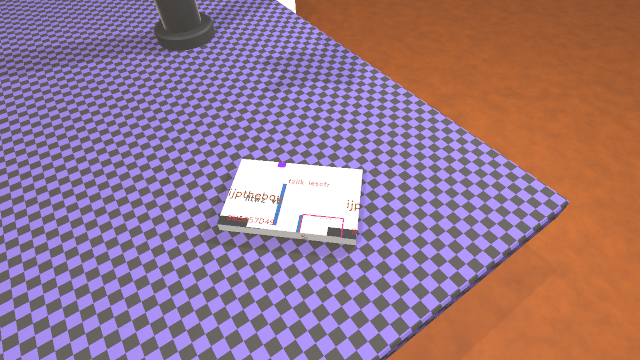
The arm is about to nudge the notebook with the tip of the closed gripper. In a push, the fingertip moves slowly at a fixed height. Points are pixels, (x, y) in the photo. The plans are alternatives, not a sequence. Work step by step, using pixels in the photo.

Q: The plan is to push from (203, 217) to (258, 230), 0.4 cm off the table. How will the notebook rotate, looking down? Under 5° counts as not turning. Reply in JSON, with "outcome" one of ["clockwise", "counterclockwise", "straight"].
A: Center of mass: (294, 198)
Looking along the push, its line passes 4.2 cm right of the center of mass.
Pushing on the right turns it counterclockwise.
Answer: {"outcome": "counterclockwise"}

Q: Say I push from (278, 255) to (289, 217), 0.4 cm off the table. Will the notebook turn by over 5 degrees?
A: Center of mass: (294, 198)
Looking along the push, its line passes 0.1 cm right of the center of mass.
That leaves almost no lever to turn it.
Answer: No.
